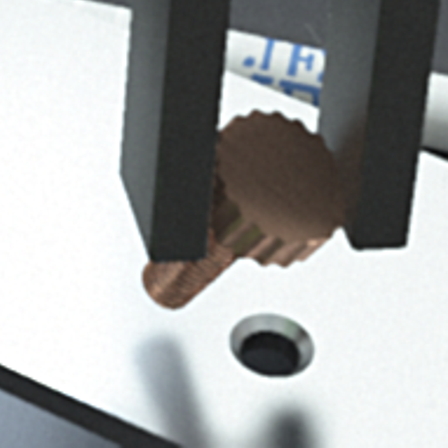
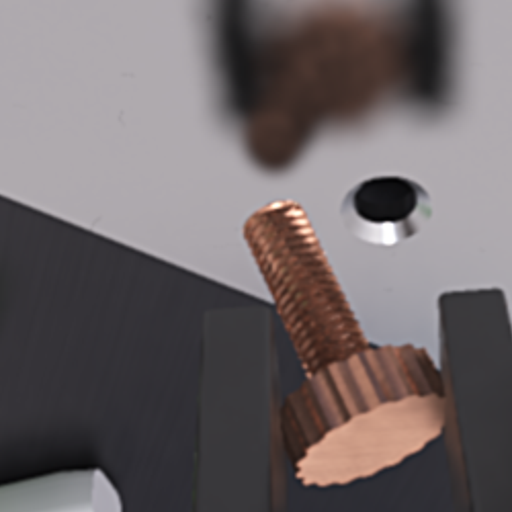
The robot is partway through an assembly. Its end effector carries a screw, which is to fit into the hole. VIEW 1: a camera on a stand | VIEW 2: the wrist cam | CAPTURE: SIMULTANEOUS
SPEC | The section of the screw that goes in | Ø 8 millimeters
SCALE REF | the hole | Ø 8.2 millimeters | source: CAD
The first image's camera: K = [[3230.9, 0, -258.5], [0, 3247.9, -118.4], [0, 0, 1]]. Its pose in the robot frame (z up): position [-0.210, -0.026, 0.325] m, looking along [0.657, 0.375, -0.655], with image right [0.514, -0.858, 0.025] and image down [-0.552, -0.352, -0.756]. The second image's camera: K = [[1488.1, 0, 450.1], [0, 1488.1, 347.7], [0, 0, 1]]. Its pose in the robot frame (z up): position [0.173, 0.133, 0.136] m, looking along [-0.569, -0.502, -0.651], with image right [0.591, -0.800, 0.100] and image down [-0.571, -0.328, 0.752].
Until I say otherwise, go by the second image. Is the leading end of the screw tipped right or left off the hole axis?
left

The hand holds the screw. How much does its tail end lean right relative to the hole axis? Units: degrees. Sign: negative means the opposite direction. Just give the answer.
+19

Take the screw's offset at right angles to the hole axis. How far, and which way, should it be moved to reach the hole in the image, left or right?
14 mm right

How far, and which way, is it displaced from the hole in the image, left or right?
14 mm left

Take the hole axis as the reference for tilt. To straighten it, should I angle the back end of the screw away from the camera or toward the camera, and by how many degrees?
Toward the camera, 16 degrees

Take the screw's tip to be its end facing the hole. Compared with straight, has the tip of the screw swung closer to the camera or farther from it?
closer

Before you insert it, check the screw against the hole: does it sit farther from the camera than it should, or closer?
Closer

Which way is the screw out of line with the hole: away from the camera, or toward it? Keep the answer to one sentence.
It is out of line toward the camera.
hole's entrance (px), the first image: (271, 345)
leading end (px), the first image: (165, 284)
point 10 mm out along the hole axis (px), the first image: (281, 294)
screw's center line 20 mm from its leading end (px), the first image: (240, 215)
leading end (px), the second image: (272, 219)
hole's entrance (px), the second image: (386, 210)
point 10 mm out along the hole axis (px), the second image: (392, 267)
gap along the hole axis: 6 mm
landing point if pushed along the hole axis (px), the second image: (271, 182)
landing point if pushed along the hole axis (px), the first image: (160, 317)
